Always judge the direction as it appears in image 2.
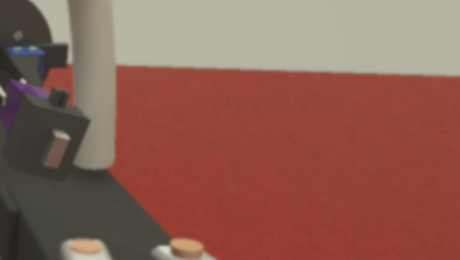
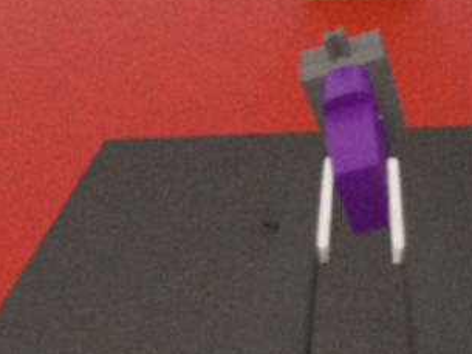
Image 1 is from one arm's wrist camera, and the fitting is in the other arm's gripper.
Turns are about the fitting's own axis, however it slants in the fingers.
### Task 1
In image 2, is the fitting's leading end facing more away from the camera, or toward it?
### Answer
away
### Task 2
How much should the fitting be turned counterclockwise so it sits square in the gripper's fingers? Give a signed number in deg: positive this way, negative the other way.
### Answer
-17
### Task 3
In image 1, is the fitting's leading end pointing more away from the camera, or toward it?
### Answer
toward
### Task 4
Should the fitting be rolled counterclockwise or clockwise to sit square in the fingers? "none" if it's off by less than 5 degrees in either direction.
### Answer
clockwise
